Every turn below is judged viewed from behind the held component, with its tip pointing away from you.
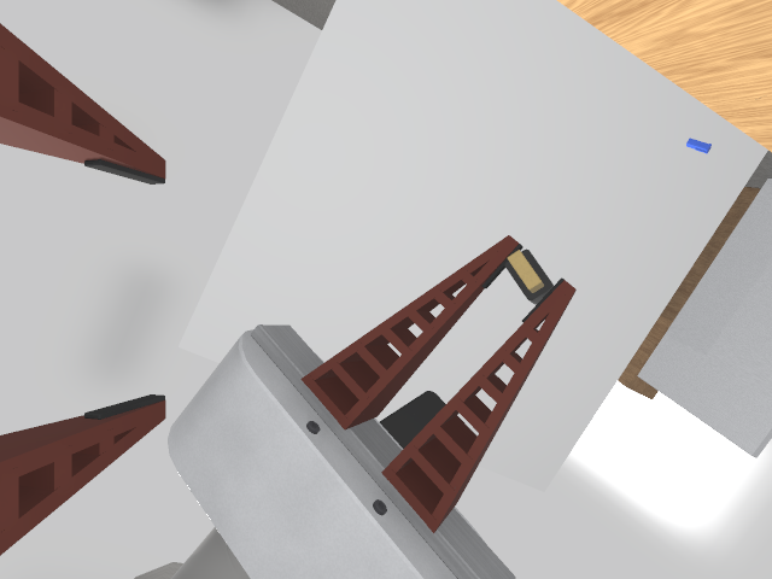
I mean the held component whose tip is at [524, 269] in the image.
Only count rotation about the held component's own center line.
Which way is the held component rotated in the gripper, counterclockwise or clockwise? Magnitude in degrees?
15° counterclockwise
